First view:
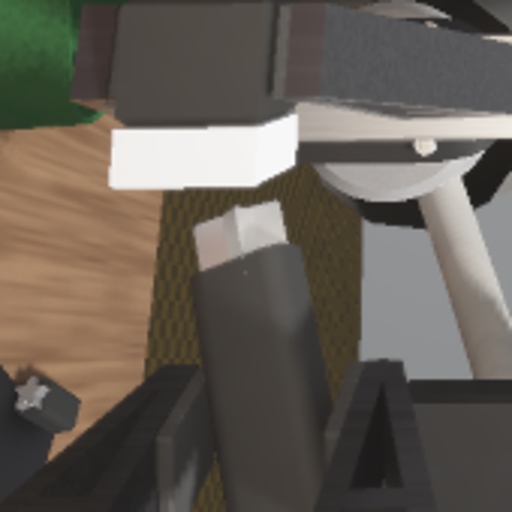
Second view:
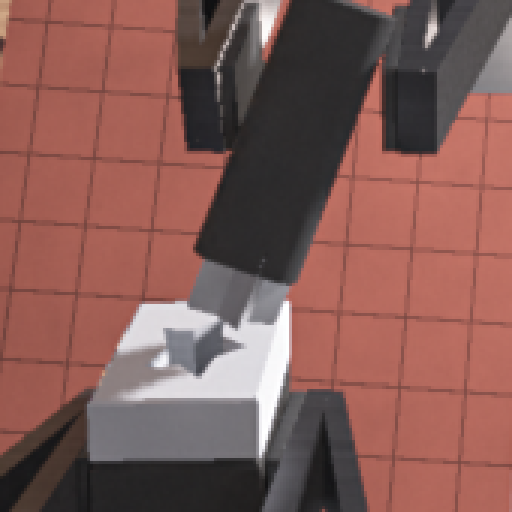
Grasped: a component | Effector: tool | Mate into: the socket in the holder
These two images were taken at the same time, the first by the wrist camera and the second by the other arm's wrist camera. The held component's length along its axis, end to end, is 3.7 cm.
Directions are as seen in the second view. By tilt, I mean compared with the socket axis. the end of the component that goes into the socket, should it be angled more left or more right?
right

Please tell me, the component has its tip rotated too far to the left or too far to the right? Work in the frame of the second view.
Too far to the left.

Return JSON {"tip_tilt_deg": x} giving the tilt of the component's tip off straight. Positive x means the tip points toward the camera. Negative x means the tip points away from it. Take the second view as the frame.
{"tip_tilt_deg": 12}

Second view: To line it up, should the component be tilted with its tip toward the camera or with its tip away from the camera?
Tilt it 12° with its tip away from the camera.

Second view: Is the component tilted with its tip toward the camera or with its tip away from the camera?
It's tilted 12° with its tip toward the camera.

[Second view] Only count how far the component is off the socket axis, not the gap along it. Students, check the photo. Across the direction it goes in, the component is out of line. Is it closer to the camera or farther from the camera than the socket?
Closer

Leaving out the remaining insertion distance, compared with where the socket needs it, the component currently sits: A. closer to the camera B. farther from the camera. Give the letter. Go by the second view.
A

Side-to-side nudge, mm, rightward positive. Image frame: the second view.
-4 mm
